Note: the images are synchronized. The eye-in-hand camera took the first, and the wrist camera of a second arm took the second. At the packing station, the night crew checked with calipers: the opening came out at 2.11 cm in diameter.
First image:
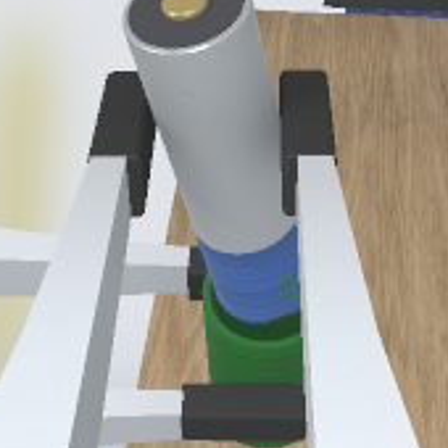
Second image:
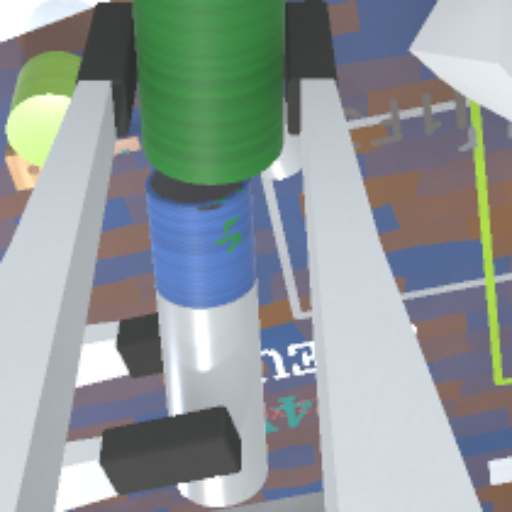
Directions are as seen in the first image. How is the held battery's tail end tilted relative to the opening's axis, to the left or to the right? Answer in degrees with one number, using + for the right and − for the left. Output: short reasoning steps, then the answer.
Tip at [266, 280]
50 mm back along its center line: [208, 83]
If it were straight, that would be at [265, 90]
The difference has a component of 57.4 px to the left
At about 6.85 px/mm, that's 57.4 / 6.85 = 8.4 mm
Its tail end leans asin(8.4 / 50) = 10° that way, so its tip points to the right
=> -10

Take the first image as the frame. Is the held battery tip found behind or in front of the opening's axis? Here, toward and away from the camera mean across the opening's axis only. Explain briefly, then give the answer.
The first image: tip at [266, 280], opening at [266, 291]
The second image: tip at [197, 177], opening at [213, 140]
Let g be the gap along the axis, d the offset away from the first image's camera, and s the offset to the right in the first image
s ≈ 0.0 mm
In the first image it looks 1.8 mm out along the axis: 0.54 g + 0.84 d = 1.8
In the second image it looks 6.3 mm out along the axis: 0.81 g + 0.03 d - 0.59 s = 6.3
Solving: g = 7.9 mm, d = -2.9 mm
=> in front

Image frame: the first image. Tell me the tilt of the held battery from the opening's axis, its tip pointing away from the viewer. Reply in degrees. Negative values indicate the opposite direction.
-3
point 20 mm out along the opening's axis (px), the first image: [265, 228]
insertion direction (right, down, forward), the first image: [0.02, 0.67, 0.74]
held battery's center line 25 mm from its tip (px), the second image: [207, 299]
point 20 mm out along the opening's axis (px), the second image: [216, 231]
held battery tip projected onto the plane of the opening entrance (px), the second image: [196, 140]
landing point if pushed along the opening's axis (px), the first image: [266, 304]
